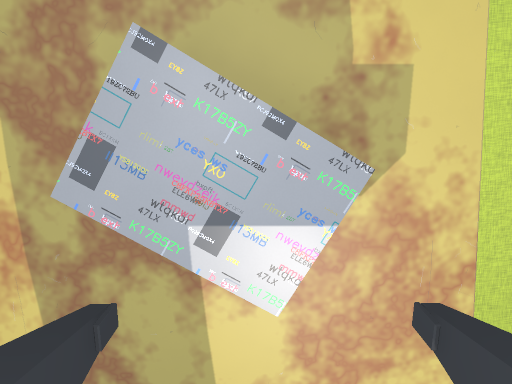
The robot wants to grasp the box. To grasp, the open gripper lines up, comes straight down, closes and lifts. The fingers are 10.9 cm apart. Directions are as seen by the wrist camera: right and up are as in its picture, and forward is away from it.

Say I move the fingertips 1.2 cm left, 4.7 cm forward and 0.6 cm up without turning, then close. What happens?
It slips out as the fingers close.
